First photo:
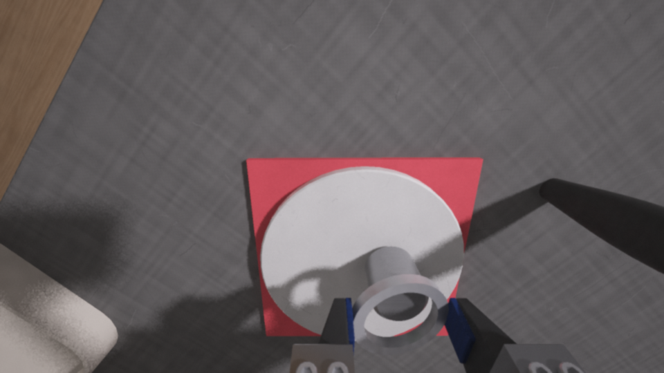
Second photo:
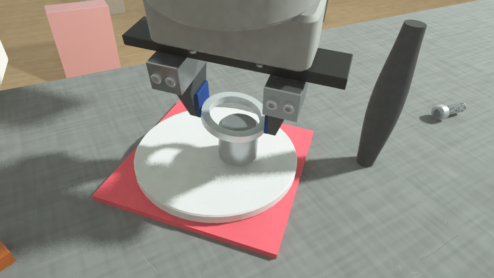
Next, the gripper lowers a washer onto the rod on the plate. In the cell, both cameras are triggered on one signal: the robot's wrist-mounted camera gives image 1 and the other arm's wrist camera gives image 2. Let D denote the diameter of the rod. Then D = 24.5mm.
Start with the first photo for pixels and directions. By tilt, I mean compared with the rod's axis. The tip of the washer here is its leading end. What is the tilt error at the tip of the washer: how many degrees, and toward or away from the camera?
6° toward the camera

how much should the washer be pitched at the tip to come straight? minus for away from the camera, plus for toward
-6°

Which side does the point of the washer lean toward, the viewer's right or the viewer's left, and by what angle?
The viewer's left, 6°

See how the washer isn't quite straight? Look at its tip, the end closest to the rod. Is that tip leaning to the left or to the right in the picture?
Left

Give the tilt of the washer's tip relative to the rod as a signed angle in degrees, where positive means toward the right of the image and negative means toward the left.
-6°

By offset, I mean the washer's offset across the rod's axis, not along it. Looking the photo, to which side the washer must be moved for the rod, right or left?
Right

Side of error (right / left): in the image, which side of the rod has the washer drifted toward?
Left
